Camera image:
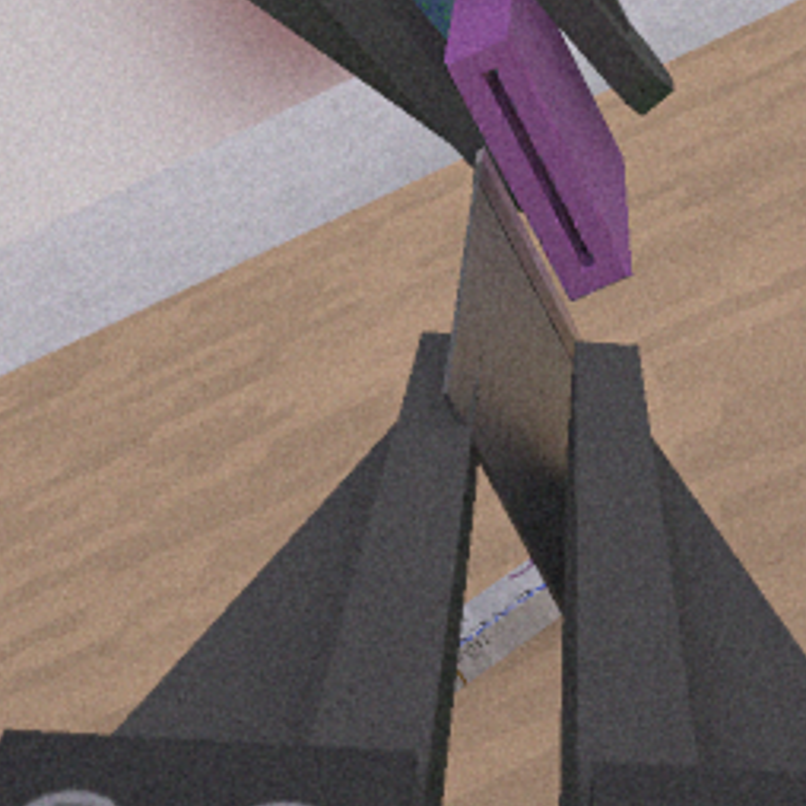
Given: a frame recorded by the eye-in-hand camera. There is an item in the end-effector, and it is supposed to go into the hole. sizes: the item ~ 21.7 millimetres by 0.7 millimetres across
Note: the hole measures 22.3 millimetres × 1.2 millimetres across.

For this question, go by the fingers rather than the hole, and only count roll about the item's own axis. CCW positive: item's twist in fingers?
+29°
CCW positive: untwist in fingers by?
-29°
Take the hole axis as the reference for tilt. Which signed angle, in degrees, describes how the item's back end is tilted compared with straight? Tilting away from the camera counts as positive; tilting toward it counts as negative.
-4°
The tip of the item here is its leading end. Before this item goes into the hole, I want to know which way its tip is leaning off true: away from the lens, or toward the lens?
Away from the lens
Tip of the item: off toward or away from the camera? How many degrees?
Away, 4°
